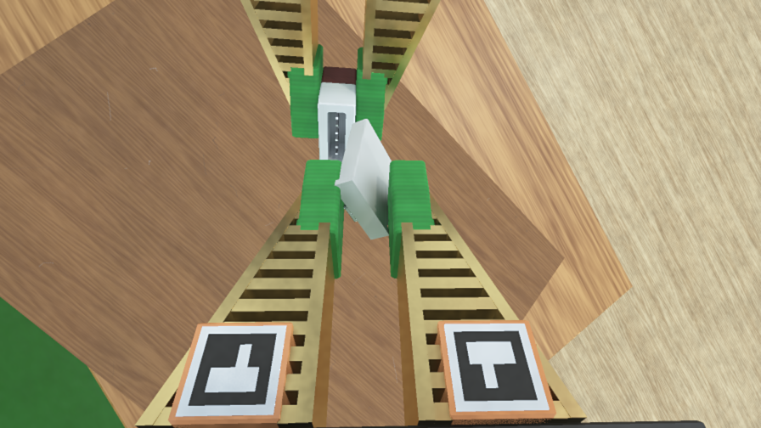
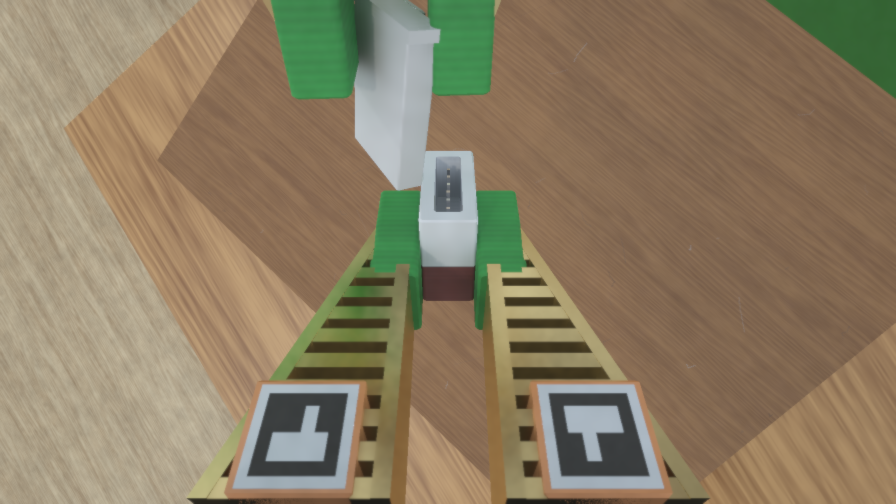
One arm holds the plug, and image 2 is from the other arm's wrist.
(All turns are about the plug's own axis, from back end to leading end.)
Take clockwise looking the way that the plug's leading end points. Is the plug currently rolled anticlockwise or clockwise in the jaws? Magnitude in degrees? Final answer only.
27.2° anticlockwise
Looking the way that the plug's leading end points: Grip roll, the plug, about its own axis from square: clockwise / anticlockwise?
Anticlockwise
